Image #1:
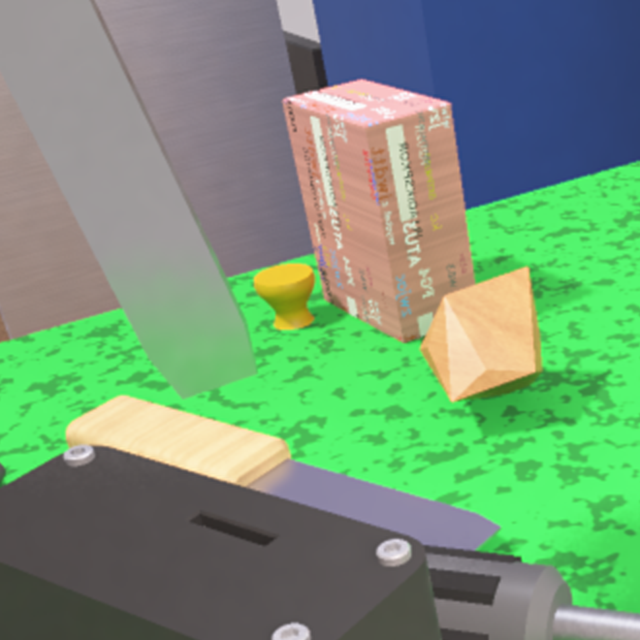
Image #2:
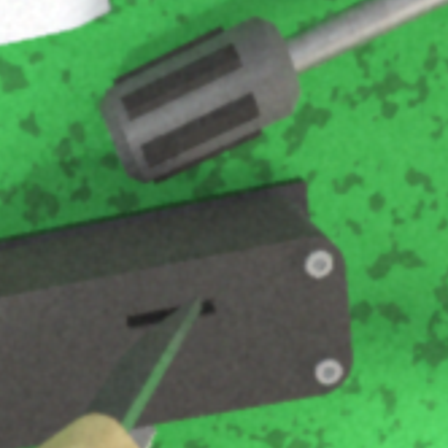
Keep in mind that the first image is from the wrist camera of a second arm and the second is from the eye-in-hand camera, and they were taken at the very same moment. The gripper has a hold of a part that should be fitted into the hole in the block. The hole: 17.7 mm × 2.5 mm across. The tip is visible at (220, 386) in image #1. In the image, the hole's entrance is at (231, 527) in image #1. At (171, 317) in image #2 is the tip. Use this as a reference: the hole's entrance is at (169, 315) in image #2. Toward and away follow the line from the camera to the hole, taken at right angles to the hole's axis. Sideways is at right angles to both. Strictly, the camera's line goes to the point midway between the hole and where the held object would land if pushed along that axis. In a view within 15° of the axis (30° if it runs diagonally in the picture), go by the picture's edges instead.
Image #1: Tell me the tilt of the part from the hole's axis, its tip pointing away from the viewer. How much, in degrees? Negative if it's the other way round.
-14
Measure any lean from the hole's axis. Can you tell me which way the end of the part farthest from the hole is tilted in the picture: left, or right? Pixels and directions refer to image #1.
Left
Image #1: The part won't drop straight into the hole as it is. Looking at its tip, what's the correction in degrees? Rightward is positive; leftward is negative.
-10°
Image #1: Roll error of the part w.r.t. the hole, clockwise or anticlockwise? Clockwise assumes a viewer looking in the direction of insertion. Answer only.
anticlockwise
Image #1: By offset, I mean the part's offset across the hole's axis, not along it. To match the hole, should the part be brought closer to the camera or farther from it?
Closer
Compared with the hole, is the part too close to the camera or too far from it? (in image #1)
Too far
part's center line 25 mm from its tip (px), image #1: (145, 235)
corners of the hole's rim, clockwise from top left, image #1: (187, 519), (199, 511), (276, 536), (265, 544)
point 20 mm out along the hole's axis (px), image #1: (199, 420)
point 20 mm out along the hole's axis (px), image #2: (180, 344)
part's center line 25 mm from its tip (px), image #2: (141, 364)
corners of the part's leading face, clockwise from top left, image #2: (142, 335), (197, 295), (200, 298), (145, 338)
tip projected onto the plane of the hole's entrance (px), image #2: (159, 286)
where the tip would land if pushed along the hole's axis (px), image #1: (253, 506)
